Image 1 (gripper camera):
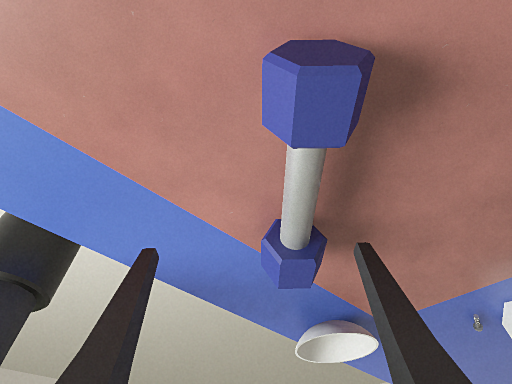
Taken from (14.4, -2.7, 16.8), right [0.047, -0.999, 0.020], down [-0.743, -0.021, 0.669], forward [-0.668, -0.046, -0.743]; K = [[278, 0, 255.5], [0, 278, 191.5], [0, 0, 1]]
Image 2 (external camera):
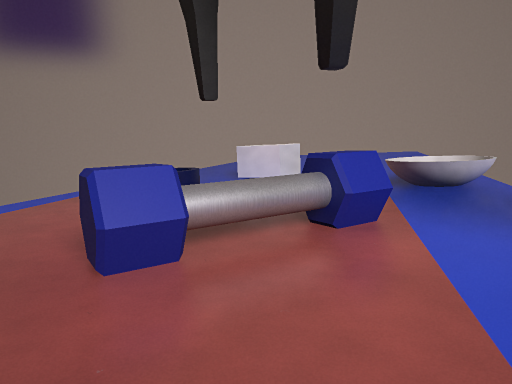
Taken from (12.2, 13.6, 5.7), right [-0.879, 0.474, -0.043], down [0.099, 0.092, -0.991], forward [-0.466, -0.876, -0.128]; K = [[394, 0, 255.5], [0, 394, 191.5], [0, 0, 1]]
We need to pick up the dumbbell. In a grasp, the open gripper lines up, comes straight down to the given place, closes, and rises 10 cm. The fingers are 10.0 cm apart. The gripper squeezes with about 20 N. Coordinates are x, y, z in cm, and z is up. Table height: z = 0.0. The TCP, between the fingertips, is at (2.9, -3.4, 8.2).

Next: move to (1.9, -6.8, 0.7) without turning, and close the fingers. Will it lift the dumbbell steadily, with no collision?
Yes.

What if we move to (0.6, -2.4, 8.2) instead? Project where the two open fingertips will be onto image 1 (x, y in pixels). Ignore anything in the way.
(147, 276) and (326, 271)

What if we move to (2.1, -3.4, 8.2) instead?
(160, 260) and (350, 255)

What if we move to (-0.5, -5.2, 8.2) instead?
(199, 286) and (368, 282)

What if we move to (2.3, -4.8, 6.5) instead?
(191, 233) and (367, 228)

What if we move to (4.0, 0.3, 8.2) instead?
(73, 237) and (285, 231)

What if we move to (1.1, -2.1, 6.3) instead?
(148, 242) and (316, 237)
